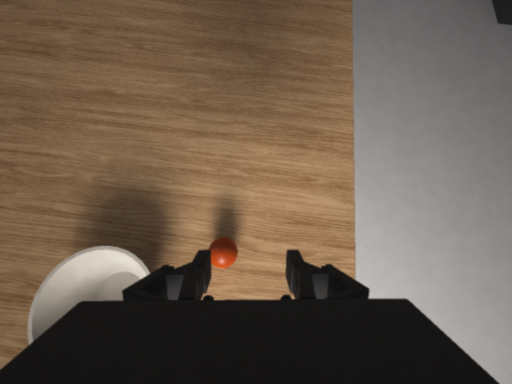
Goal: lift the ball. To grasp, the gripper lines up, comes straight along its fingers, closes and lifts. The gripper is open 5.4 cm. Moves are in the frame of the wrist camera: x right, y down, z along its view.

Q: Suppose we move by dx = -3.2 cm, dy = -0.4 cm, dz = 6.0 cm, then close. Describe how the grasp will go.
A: It slips out of the fingers as they lift.

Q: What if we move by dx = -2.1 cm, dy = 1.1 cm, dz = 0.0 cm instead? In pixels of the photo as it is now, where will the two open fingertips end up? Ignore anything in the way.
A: (182, 279) and (256, 278)

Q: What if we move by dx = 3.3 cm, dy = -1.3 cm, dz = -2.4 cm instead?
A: (256, 257) and (345, 257)

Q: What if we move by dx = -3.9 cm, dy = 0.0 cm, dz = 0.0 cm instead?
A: (157, 263) and (232, 263)

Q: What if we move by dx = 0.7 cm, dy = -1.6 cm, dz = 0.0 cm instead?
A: (221, 241) and (295, 241)
